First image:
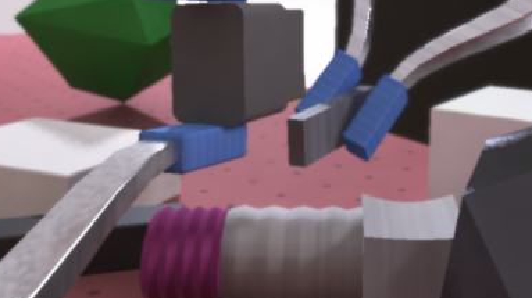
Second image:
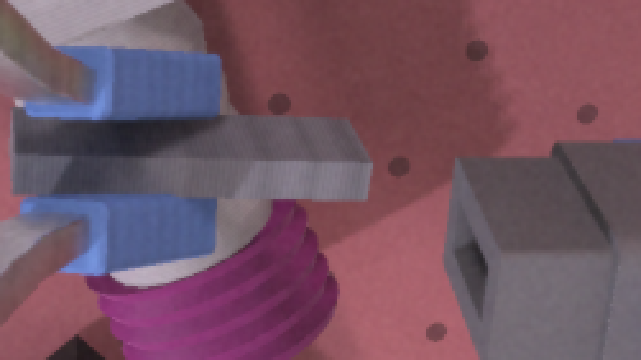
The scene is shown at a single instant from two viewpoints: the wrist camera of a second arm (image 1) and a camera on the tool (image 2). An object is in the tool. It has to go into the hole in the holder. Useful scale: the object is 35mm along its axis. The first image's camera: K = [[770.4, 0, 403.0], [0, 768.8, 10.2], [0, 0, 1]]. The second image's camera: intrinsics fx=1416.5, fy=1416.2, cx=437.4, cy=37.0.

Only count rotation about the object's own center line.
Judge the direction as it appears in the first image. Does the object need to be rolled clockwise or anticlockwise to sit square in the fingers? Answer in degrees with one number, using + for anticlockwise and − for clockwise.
-23
